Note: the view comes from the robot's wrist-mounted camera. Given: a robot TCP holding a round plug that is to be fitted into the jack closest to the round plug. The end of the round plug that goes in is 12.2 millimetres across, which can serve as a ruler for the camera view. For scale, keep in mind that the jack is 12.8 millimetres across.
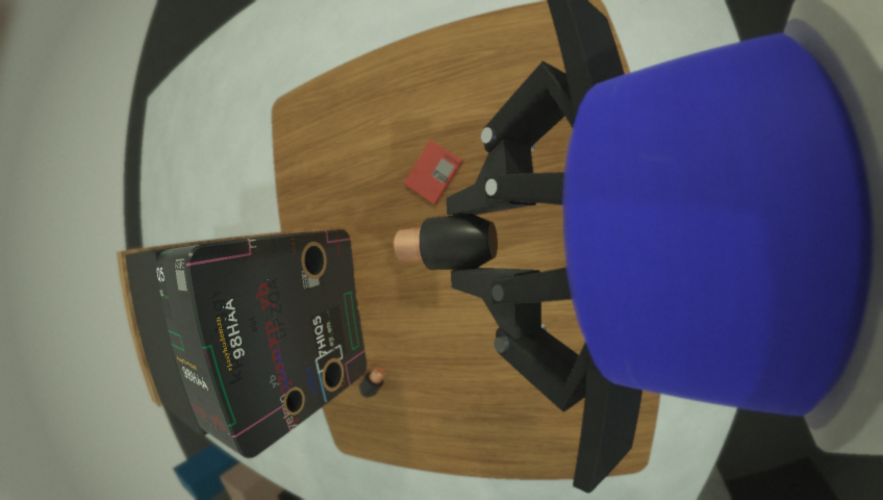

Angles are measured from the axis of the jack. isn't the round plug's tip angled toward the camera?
no

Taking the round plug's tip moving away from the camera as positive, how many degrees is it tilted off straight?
4°

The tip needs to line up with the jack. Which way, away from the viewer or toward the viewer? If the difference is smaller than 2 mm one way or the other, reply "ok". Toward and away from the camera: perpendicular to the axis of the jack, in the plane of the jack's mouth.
toward

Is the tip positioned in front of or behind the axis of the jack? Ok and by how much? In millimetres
behind, 4.9 mm

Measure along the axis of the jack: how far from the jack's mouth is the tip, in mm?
39.7 mm

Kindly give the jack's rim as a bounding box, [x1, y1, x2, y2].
[304, 245, 323, 275]

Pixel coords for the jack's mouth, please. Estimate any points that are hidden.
(314, 260)

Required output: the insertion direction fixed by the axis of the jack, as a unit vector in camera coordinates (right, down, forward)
[-0.94, 0.05, 0.34]

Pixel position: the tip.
(398, 245)

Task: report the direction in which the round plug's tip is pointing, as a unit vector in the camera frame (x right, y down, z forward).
[-0.91, 0.05, 0.41]

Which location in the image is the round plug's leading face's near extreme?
(392, 246)

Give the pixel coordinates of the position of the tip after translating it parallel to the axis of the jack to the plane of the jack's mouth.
(321, 250)

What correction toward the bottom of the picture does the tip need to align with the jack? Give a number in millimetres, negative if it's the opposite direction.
4.2

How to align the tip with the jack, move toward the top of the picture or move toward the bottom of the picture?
down
